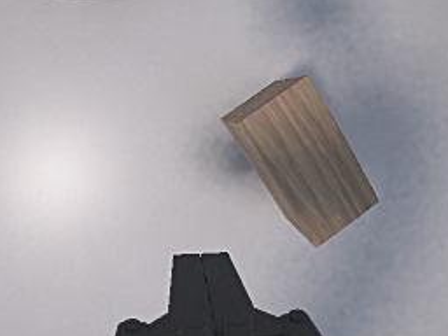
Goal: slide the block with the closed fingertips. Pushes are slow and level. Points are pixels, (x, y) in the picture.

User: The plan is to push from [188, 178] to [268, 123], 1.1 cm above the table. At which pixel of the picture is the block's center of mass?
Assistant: [295, 156]

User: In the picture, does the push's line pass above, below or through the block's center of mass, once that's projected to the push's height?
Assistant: Above it

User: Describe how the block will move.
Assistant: It slides, and turns clockwise by about 45° (seen from above).
